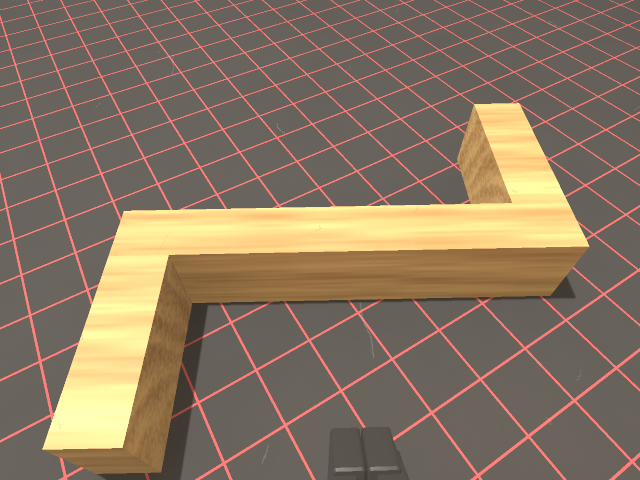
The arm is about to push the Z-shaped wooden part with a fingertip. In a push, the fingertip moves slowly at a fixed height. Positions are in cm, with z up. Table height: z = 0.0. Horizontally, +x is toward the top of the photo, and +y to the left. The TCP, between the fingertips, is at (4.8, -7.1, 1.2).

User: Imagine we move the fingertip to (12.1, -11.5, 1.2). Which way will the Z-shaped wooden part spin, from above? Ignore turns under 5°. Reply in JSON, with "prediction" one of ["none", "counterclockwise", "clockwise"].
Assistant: {"prediction": "counterclockwise"}
